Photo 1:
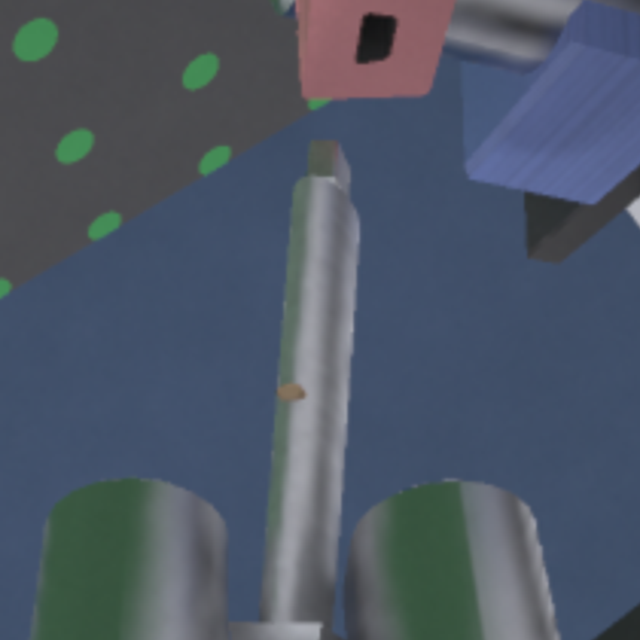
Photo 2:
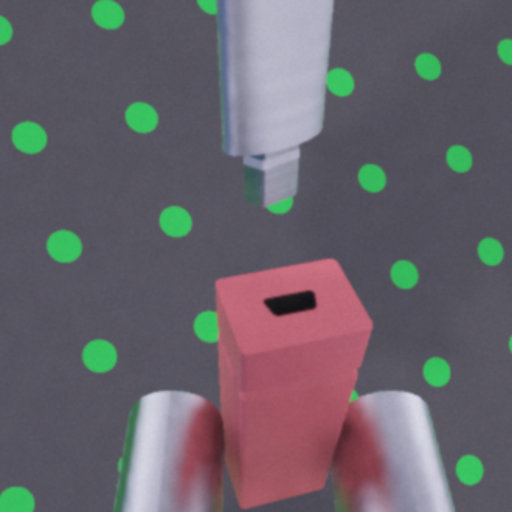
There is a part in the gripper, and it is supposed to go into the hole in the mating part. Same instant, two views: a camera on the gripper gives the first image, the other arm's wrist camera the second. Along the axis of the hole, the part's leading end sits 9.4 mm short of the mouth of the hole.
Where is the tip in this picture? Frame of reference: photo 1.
[331, 157]
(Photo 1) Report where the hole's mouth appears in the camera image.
[376, 39]
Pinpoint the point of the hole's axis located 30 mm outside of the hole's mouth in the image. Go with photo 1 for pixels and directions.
[405, 396]
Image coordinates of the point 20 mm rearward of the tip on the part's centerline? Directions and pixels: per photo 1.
[313, 395]
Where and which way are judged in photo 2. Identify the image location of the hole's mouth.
[292, 303]
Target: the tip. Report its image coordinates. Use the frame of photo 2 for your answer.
[273, 196]
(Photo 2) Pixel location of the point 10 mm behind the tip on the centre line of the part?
[275, 64]
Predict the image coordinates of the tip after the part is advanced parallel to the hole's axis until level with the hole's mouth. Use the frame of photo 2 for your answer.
[267, 279]
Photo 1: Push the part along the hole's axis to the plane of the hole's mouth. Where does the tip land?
[323, 52]
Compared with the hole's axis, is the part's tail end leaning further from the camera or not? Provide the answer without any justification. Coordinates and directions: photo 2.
yes
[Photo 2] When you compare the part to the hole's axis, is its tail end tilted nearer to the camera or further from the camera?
further
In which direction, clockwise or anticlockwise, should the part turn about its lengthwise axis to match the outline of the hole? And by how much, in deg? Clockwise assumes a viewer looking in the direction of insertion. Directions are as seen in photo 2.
21° clockwise
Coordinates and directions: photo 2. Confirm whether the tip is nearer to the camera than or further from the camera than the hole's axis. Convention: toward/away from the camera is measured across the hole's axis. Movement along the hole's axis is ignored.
further
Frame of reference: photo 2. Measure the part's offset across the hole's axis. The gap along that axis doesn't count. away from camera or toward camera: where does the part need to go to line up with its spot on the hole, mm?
toward camera, 3.3 mm
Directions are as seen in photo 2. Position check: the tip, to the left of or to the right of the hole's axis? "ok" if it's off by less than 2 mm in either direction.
left
